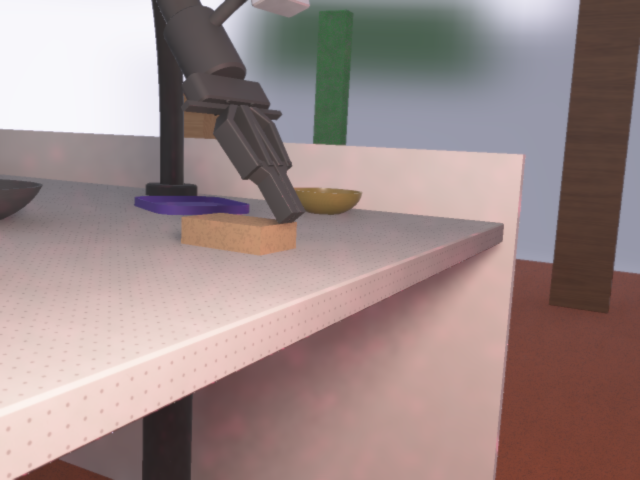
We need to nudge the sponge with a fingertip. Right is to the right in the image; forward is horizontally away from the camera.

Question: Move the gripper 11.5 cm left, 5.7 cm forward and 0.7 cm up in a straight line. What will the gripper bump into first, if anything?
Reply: Nothing
